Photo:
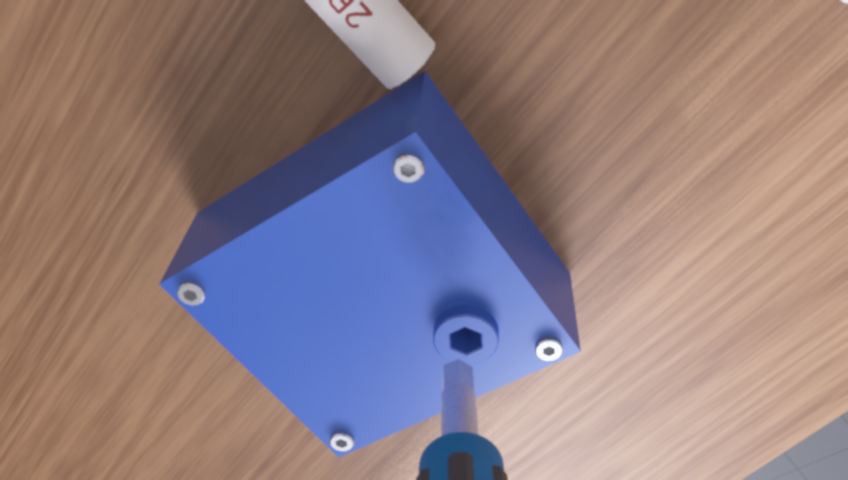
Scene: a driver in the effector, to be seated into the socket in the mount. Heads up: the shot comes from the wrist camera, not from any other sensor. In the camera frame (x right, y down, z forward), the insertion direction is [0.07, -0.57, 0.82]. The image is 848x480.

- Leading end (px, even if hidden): (457, 372)
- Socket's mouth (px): (465, 341)
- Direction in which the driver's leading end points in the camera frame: [0.02, -0.38, 0.93]
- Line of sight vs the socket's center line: 41°
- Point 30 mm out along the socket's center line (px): (462, 441)
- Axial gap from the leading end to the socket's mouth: 9.2 mm
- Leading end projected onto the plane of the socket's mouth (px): (458, 344)
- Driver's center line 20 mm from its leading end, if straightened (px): (454, 441)
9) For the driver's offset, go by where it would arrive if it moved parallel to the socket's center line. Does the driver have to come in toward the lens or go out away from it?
in
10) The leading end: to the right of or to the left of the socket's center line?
Left
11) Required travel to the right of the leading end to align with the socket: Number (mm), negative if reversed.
1.6
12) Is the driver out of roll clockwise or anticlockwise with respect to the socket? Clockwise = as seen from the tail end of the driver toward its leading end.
Clockwise
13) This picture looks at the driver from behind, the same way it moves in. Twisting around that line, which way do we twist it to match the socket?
Counterclockwise.
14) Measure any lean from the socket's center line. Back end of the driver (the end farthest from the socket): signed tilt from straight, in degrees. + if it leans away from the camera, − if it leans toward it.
-12°
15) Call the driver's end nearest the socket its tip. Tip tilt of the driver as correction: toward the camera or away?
As correction, the tip should be tilted 12° toward the camera.
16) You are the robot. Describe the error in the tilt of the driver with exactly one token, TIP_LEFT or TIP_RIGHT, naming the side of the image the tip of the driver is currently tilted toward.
TIP_LEFT
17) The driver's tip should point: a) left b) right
b
